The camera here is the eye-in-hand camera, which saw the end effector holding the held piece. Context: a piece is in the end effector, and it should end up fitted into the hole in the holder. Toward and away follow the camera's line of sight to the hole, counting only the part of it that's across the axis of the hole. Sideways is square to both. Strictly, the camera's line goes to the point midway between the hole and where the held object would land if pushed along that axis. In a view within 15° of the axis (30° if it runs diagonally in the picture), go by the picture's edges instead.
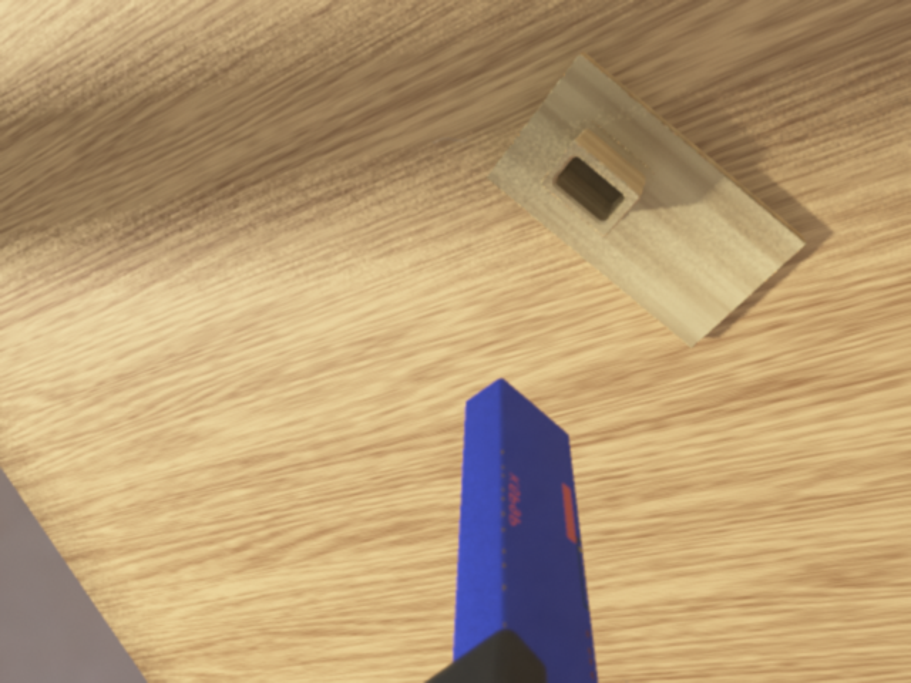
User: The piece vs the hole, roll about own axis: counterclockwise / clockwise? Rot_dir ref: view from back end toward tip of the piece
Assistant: Clockwise

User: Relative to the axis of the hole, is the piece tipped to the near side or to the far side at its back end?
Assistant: Far side

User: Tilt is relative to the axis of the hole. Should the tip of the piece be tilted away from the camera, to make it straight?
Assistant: Yes

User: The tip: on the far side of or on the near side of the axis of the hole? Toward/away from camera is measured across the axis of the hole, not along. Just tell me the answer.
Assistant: Far side

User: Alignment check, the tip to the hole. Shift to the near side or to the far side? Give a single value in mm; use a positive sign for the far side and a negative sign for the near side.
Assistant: -10.4

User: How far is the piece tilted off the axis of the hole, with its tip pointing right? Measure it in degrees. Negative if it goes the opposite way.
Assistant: -18

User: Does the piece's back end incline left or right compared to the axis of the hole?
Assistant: Right
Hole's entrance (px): [589, 190]
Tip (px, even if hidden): [517, 417]
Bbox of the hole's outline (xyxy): [552, 154, 627, 224]
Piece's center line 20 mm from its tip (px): [522, 538]
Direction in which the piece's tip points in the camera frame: [0.04, -0.59, 0.80]
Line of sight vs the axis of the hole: 14°
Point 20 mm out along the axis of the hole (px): [576, 210]
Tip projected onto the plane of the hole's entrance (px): [596, 242]
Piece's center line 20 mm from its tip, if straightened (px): [477, 506]
